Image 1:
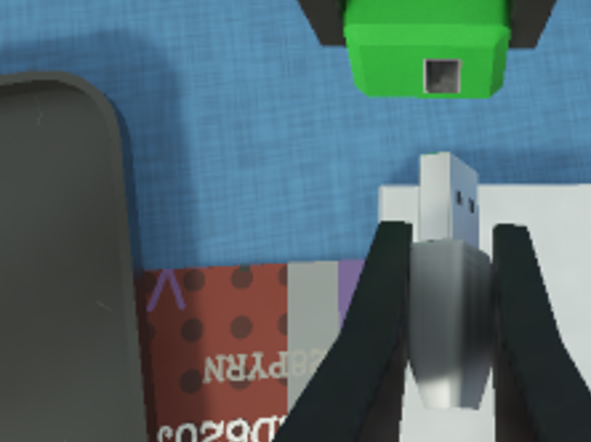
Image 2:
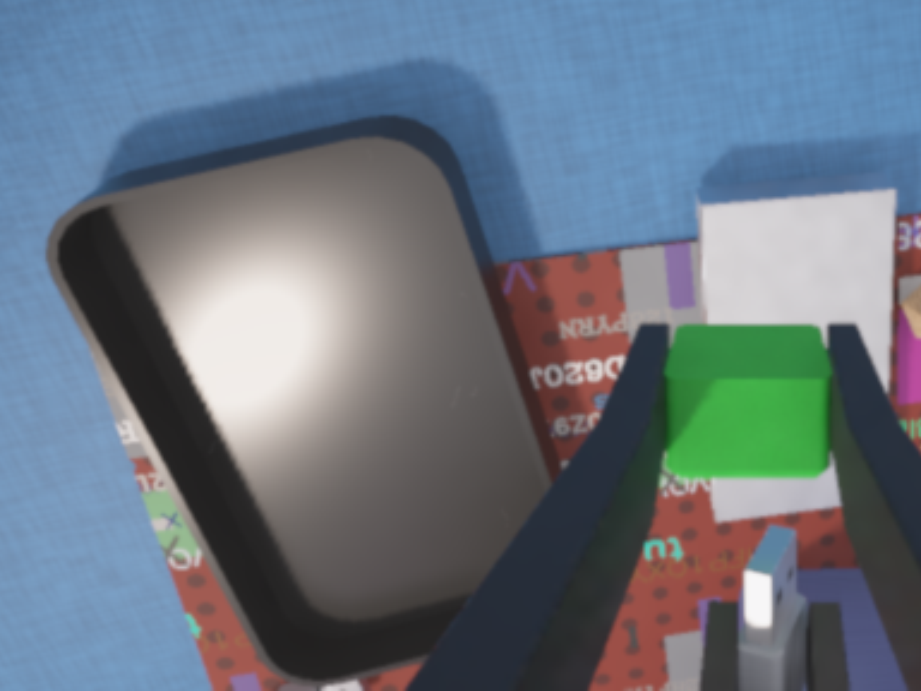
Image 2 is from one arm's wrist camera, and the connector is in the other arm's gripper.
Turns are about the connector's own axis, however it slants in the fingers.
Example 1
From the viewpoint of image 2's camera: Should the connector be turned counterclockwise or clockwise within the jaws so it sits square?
counterclockwise

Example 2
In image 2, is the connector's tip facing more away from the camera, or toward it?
toward

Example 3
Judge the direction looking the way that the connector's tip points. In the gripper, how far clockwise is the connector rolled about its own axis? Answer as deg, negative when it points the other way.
-21

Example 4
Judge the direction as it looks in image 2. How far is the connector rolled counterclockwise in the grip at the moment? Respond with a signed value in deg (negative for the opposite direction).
-21
